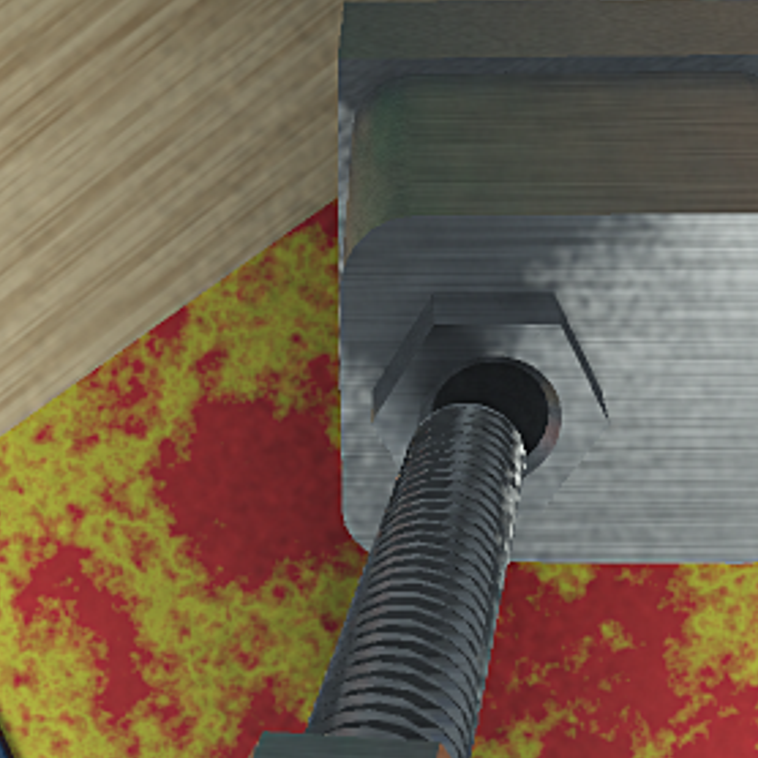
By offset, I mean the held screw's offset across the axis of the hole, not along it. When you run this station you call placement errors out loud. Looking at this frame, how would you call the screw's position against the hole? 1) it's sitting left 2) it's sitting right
1

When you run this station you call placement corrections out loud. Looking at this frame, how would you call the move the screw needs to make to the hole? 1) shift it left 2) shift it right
2

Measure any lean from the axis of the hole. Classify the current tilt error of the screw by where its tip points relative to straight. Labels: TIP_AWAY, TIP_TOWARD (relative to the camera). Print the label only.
TIP_AWAY

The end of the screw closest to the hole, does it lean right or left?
It leans right.

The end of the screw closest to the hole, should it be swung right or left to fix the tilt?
It should be swung left.
